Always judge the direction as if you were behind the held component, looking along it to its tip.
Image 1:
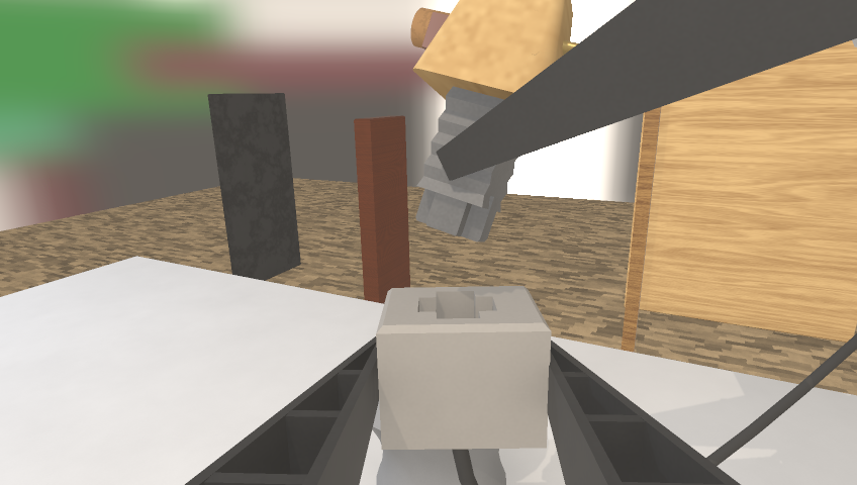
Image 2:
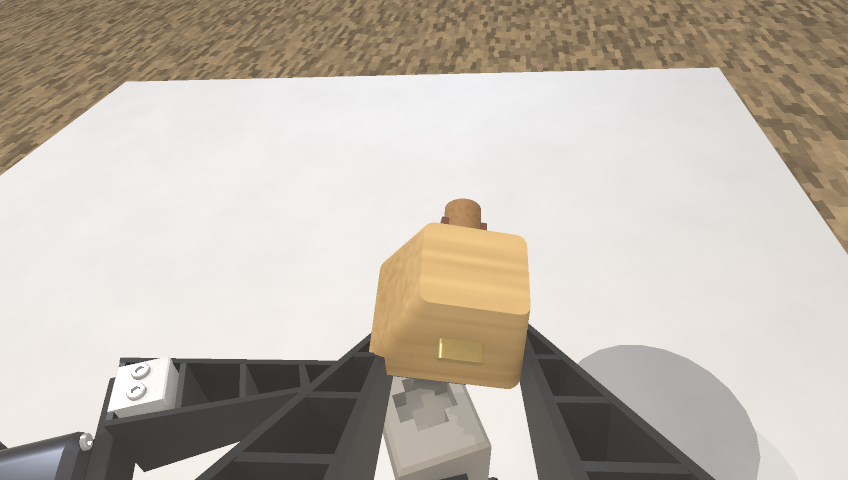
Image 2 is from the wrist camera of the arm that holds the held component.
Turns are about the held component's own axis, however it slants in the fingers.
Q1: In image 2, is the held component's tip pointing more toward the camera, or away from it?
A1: away
